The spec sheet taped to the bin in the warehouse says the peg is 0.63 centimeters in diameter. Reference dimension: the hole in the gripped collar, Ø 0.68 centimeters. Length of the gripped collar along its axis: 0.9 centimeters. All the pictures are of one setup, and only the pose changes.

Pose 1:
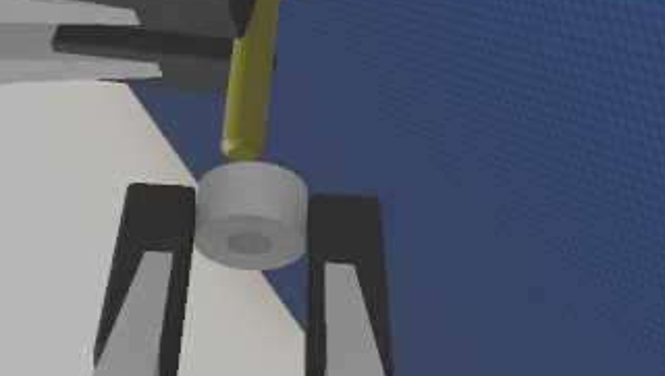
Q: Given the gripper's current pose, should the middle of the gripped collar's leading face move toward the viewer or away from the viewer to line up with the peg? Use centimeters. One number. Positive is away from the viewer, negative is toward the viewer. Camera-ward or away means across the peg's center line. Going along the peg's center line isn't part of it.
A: -0.12
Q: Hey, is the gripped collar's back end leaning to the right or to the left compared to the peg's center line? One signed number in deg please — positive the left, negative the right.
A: -2
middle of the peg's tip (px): (241,154)
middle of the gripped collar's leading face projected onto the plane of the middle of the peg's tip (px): (256,160)

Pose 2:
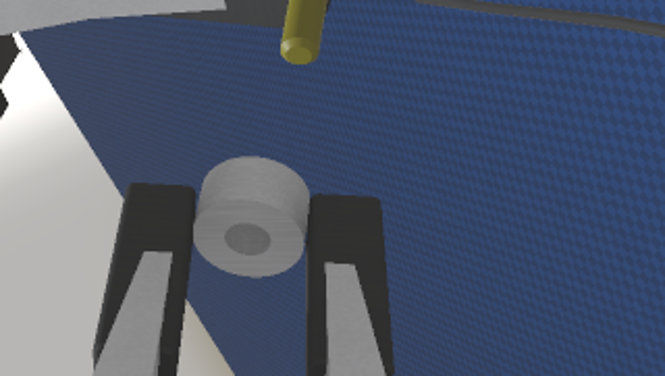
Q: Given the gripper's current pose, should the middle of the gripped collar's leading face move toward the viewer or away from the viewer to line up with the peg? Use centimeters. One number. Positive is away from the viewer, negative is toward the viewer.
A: 0.08
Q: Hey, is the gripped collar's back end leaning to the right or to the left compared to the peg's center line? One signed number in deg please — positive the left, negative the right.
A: 0
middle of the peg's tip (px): (298,55)
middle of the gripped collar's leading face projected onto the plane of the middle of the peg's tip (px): (282,49)

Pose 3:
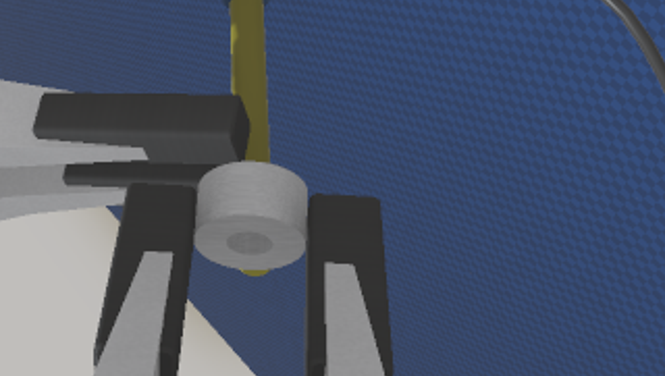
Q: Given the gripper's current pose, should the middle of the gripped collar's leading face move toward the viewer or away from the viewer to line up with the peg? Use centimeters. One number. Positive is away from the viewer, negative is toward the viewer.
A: 2.75
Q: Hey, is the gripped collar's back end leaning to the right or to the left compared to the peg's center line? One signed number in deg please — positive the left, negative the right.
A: 5
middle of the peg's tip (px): (255,270)
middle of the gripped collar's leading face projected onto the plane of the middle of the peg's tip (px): (252,185)

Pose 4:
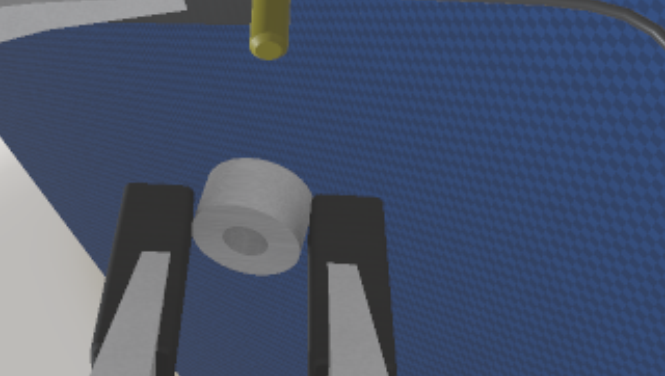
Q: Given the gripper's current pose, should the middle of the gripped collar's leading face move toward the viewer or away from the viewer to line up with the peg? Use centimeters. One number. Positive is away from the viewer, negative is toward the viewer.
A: 0.00
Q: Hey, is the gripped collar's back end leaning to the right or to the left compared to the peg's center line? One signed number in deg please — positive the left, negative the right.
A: 11
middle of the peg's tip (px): (268,50)
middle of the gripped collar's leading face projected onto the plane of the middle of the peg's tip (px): (268,50)
